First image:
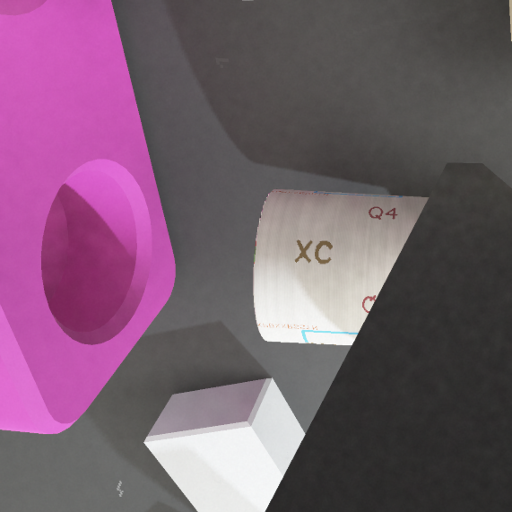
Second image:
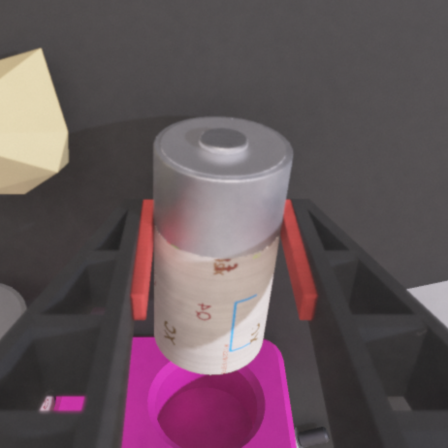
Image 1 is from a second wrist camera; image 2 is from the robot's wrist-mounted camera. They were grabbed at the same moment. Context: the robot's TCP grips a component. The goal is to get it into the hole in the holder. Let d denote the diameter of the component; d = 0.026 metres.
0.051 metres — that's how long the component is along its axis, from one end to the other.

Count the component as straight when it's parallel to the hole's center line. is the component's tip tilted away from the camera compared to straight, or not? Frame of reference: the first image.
no

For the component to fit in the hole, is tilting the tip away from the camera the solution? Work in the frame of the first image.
Yes
